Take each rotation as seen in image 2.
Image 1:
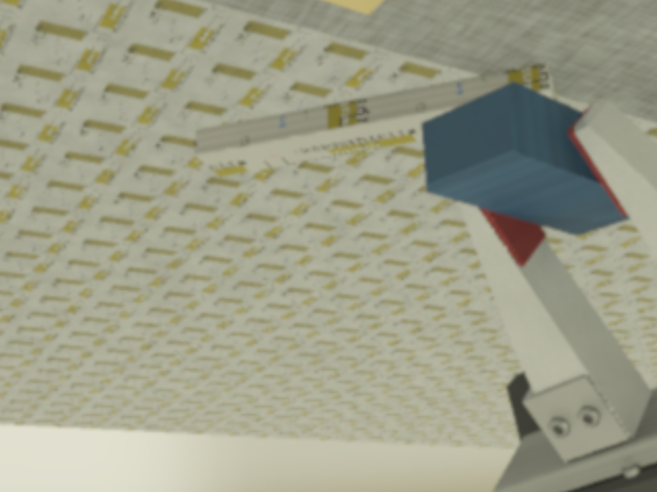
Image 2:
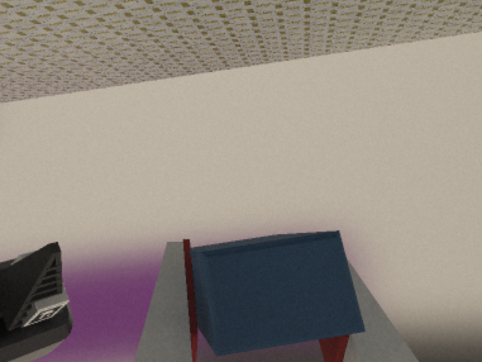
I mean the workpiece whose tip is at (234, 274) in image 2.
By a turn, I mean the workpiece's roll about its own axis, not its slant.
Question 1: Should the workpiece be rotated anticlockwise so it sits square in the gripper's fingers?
No
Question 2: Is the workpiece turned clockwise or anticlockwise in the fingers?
Anticlockwise
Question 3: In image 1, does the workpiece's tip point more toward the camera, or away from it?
Toward
